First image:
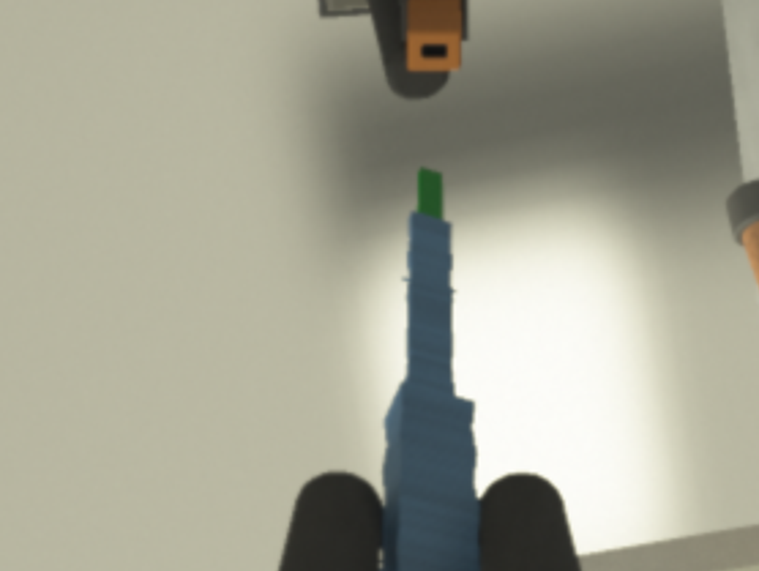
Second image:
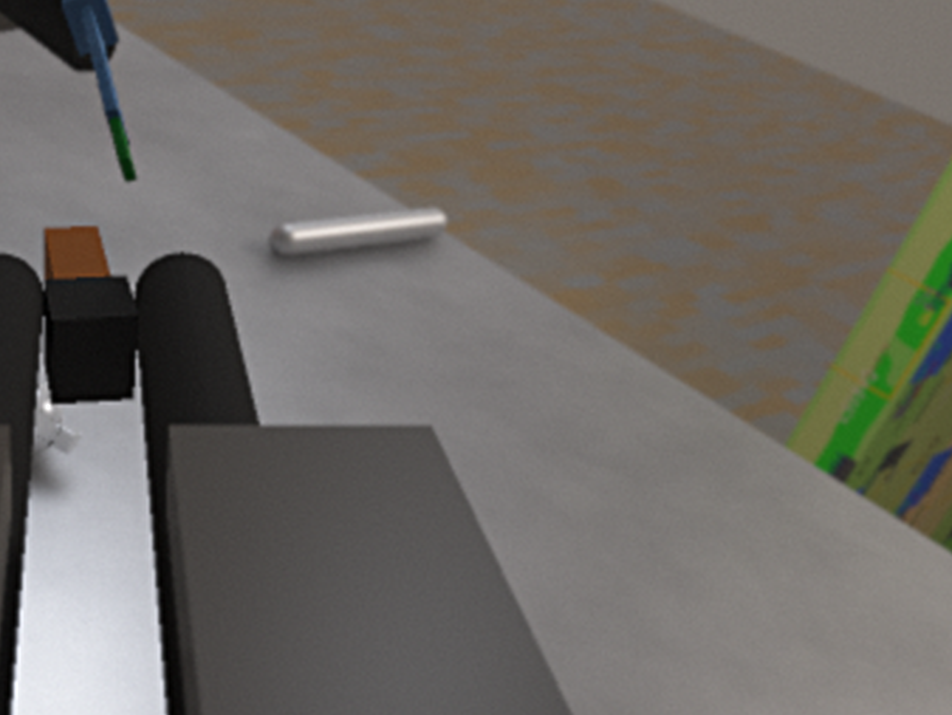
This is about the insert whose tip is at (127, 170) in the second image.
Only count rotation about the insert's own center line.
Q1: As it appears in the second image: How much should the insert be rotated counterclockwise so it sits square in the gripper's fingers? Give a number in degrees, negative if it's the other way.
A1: -20
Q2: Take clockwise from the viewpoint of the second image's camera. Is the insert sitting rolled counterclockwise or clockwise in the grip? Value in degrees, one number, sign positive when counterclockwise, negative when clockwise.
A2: 20
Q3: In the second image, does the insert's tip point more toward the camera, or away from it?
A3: Toward
